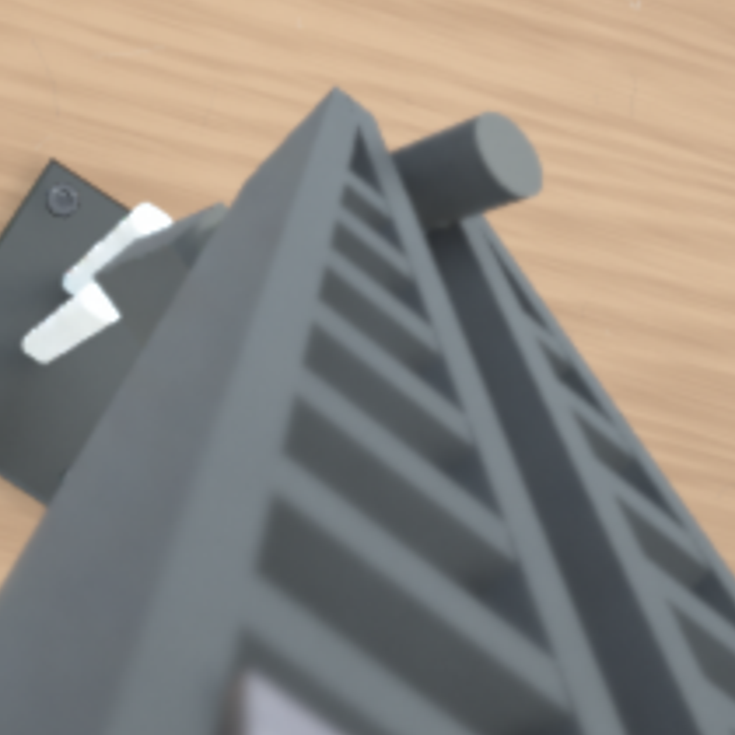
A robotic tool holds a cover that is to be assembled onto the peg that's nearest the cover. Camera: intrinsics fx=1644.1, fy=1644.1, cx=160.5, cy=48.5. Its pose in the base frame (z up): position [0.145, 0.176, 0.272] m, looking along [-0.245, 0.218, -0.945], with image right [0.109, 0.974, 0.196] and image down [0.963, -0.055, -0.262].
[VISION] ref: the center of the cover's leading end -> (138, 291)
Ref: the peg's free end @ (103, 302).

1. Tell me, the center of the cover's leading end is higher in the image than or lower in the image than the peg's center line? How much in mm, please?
lower, 1.2 mm
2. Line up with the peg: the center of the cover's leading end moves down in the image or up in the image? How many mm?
up, 1.2 mm
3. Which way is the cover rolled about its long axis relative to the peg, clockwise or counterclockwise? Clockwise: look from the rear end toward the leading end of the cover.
clockwise
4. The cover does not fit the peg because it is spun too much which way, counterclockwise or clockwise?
clockwise
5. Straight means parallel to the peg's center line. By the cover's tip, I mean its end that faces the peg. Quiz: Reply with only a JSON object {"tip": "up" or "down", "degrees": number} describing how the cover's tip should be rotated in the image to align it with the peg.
{"tip": "up", "degrees": 2.7}
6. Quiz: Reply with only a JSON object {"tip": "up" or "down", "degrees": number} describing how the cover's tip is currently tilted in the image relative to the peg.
{"tip": "down", "degrees": 2.7}
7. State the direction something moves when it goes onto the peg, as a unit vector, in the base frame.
[0.00, 0.00, -1.00]
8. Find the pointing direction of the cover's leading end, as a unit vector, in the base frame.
[0.02, -0.26, -0.97]
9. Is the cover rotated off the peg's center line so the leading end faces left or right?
left
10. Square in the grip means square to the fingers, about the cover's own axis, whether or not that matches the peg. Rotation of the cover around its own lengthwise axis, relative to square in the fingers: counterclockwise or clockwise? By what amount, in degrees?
clockwise, 17.8°
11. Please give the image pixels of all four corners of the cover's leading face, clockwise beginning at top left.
(88, 276), (137, 236), (187, 306), (140, 347)
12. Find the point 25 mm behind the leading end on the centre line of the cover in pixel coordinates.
(245, 252)
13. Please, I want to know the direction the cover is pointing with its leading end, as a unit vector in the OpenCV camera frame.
[-0.44, 0.28, 0.85]
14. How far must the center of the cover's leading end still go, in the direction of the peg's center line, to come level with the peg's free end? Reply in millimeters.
Can't tell exactly when looking along the axis: probably 4 to 26 mm. A side view would help.
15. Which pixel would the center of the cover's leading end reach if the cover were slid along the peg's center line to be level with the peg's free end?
(108, 311)
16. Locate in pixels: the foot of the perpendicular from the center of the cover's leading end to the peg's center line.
(132, 280)
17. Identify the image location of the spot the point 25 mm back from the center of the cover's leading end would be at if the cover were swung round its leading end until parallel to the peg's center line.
(185, 260)
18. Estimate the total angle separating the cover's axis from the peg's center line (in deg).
15.1°
